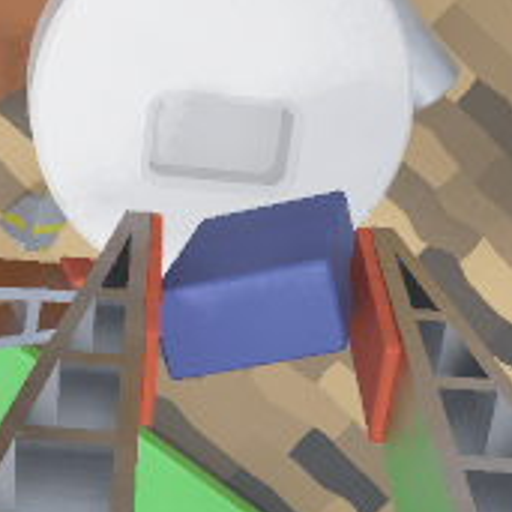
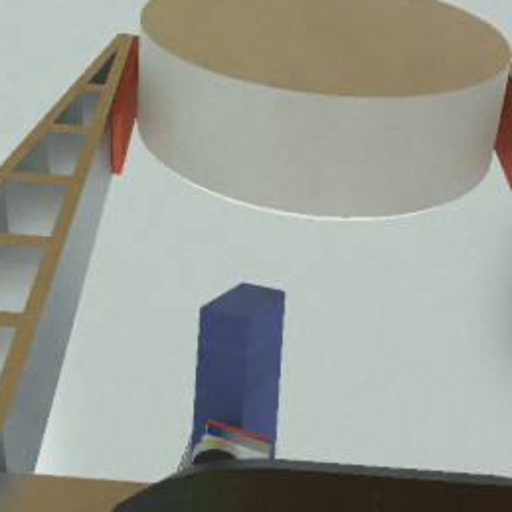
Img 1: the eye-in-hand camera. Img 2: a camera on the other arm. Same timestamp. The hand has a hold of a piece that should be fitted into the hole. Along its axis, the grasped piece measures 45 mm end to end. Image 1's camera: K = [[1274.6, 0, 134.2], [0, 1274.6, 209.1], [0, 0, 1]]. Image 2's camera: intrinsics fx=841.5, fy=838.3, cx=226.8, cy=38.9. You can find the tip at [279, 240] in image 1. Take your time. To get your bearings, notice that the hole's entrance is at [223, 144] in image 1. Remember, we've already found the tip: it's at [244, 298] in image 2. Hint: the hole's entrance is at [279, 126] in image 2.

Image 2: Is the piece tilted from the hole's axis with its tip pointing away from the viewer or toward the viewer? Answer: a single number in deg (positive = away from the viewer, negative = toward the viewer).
19.1
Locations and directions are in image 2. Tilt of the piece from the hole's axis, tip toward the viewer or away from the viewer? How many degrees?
Away, 19.1°
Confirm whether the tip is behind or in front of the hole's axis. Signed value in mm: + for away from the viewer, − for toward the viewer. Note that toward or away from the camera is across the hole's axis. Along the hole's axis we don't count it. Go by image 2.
1.3
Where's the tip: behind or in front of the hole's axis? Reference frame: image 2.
Behind
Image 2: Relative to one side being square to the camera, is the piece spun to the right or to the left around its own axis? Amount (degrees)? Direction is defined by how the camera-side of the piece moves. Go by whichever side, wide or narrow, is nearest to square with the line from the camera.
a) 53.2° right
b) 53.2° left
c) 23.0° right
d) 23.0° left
d
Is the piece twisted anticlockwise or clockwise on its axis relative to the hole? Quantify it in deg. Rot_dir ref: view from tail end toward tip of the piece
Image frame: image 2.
Anticlockwise, 22.2°
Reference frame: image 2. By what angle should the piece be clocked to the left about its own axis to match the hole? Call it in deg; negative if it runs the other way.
-22.2
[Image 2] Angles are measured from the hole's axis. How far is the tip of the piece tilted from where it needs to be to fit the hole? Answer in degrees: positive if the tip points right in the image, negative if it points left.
-1.6°
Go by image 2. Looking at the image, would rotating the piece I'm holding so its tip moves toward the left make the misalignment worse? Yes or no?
Yes
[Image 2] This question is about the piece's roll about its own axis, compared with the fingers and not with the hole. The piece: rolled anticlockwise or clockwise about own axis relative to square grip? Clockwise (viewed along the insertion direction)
Anticlockwise
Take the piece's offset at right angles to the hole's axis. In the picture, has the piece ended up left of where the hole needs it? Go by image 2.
Yes
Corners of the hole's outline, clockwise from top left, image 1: [159, 97], [298, 111], [285, 189], [148, 176]
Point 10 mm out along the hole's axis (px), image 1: [232, 156]
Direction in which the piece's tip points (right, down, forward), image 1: [0.21, -0.22, 0.95]
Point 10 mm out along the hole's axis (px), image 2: [276, 165]
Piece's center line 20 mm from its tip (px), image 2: [239, 378]
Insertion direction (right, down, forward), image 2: [0.07, -0.94, -0.34]
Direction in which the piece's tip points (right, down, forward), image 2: [0.06, -1.00, -0.01]
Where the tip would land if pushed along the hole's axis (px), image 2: [259, 122]
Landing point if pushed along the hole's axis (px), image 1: [226, 166]
